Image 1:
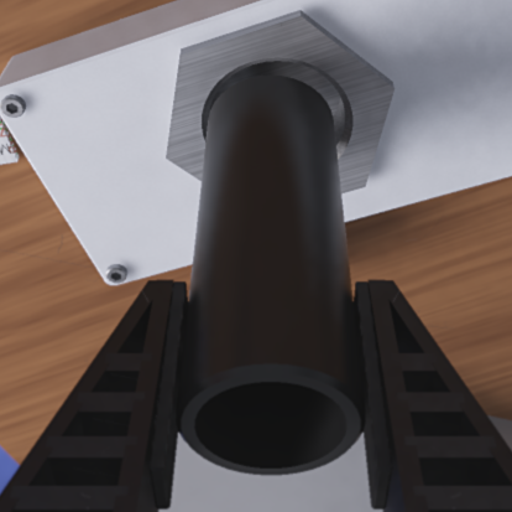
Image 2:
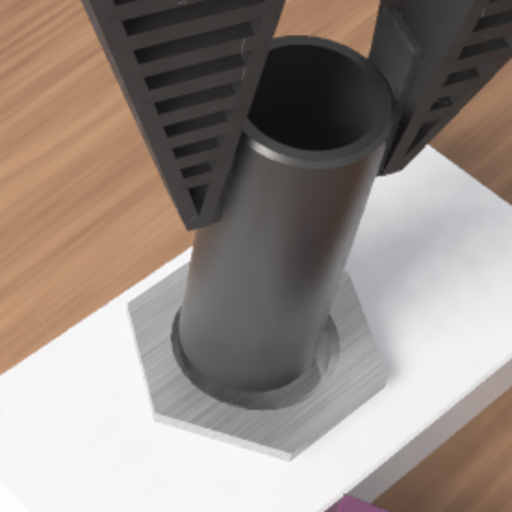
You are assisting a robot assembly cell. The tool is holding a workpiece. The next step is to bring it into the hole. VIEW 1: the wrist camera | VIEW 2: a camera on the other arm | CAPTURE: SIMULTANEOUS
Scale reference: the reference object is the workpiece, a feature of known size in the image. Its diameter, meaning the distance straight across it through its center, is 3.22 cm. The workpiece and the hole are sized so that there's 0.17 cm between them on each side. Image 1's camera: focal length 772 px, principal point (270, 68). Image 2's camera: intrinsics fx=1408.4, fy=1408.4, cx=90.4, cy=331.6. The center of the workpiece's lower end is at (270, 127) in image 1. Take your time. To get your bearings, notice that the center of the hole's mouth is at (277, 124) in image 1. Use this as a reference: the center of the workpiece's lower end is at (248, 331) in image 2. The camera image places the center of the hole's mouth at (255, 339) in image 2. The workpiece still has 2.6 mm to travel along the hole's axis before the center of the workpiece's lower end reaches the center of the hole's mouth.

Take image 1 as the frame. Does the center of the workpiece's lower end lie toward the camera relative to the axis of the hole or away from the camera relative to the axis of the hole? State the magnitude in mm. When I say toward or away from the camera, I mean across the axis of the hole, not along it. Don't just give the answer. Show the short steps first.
Image 1: tip at (270, 127), hole at (277, 124)
Image 2: tip at (248, 331), hole at (255, 339)
Let g be the gap along the axis, d the offset away from image 1's camera, and s the offset to the right in image 1
s ≈ -1.6 mm
In image 1 it looks 0.6 mm out along the axis: 0.55 g + 0.83 d + 0.01 s = 0.6
In image 2 it looks 1.5 mm out along the axis: 0.6 g - 0.67 d + 0.44 s = 1.5
Solving: g = 2.6 mm, d = -1.0 mm
So: toward, 1.0 mm

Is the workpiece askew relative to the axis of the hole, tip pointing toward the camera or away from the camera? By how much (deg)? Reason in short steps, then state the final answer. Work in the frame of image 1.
If it were straight, the workpiece would be seen about 34° from end-on
It's seen about 38° from end-on
Its rear end leans 38 - 34 = 4° away from the camera, so its tip points toward the camera
So: toward, 4°
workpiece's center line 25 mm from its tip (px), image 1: (270, 195)
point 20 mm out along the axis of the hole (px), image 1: (277, 171)
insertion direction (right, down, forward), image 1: [0.00, -0.49, 0.87]
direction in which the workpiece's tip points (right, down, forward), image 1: [0.00, -0.56, 0.83]
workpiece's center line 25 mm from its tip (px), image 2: (264, 270)
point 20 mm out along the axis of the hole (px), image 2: (264, 286)
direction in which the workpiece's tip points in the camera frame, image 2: [-0.04, 0.53, 0.85]
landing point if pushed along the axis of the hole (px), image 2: (247, 338)
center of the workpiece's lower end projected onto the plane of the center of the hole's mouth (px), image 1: (270, 121)

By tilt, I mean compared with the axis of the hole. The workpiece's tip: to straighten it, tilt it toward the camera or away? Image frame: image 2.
Toward, by 4°.

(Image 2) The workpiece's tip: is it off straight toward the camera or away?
Away, by 4°.

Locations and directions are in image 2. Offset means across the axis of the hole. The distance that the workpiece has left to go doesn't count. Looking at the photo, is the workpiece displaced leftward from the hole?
Yes

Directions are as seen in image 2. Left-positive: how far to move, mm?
-1.9 mm
